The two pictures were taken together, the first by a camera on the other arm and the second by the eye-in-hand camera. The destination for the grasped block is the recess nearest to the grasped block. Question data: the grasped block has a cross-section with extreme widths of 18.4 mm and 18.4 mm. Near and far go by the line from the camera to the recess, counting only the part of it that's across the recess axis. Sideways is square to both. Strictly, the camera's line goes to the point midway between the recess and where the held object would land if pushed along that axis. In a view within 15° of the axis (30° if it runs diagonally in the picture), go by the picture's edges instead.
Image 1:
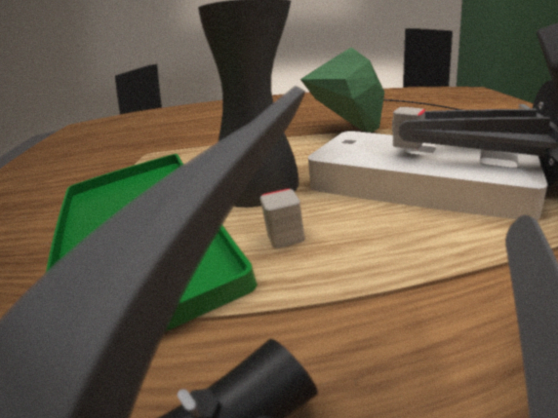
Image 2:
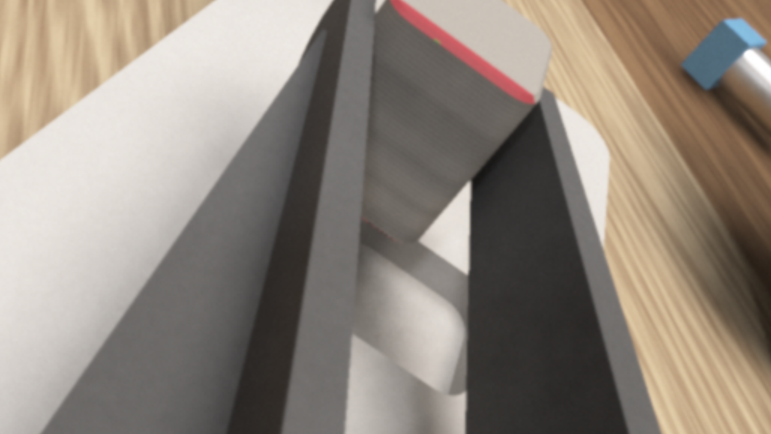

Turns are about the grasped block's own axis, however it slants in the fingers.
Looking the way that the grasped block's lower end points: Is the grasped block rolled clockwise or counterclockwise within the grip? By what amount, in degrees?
Clockwise, 15 deg

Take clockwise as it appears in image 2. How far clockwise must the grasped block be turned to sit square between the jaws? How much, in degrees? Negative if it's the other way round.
-15

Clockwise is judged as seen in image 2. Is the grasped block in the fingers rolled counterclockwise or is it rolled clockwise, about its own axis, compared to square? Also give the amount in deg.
Clockwise, 15 deg

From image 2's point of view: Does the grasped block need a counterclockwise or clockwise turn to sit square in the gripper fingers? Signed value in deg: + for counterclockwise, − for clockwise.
15
